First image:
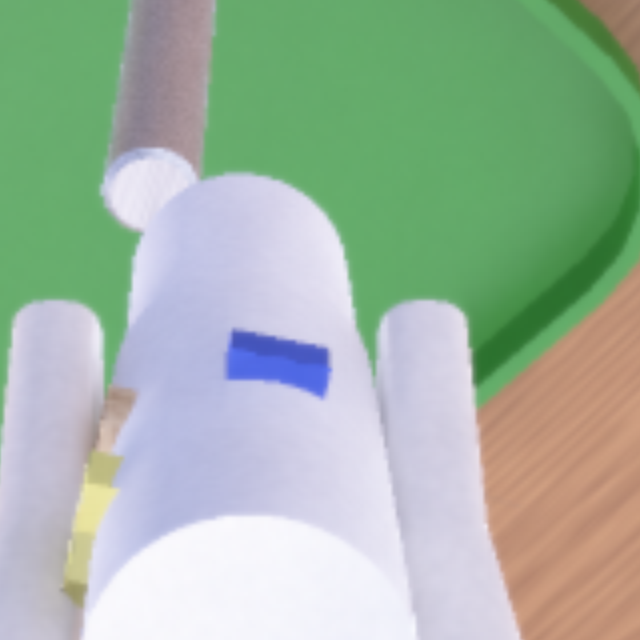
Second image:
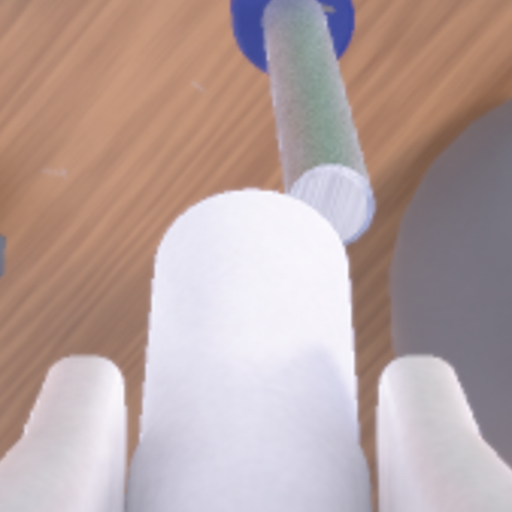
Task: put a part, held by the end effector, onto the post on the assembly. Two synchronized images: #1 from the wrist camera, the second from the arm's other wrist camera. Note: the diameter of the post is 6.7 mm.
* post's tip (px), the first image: (150, 194)
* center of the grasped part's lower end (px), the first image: (239, 276)
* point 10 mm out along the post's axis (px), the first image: (142, 264)
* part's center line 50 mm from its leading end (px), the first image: (246, 564)
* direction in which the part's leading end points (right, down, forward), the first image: [-0.01, -0.23, 0.97]
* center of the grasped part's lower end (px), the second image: (251, 271)
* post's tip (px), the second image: (331, 208)
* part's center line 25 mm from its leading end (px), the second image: (248, 498)
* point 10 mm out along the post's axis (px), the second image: (339, 251)
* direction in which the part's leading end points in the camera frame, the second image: [0.01, -0.38, 0.92]
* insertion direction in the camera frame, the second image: [-0.03, -0.16, 0.99]
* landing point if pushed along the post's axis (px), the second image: (247, 216)
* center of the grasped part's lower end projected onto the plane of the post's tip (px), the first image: (244, 188)

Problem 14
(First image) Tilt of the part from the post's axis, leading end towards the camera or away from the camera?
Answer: away

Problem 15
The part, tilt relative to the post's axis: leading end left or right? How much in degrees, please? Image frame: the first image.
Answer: left, 1 degree

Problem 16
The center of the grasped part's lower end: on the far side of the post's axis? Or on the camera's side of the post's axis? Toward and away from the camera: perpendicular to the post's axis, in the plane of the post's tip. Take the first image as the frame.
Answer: camera's side

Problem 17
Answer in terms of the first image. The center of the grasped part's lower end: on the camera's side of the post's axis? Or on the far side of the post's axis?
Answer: camera's side

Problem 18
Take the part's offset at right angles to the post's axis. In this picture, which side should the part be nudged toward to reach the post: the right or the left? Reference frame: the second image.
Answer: It should be nudged toward the right.

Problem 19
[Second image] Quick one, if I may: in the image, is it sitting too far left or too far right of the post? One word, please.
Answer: left
